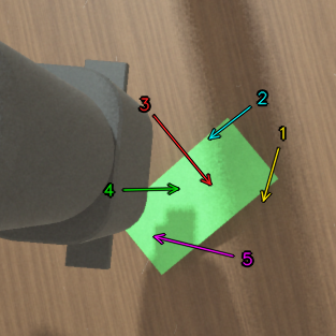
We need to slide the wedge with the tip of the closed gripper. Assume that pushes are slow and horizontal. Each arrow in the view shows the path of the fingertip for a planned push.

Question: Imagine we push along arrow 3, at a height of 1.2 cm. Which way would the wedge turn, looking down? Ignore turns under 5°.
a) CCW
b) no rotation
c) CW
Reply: b
